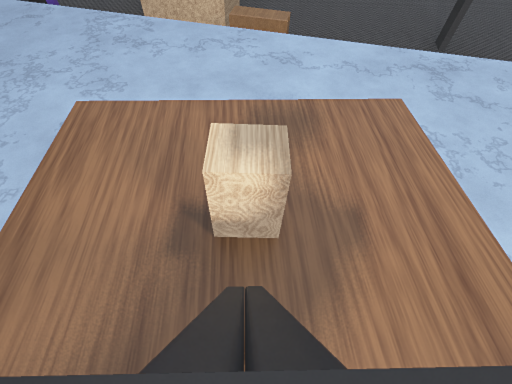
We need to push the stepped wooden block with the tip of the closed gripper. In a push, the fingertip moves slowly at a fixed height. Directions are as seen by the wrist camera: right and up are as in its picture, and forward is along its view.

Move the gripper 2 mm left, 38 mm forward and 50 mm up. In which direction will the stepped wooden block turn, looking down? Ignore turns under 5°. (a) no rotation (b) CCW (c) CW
a

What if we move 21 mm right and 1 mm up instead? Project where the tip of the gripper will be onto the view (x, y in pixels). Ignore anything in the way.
[297, 288]

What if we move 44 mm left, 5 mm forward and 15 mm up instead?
[141, 249]

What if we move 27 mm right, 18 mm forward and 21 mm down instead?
[304, 320]
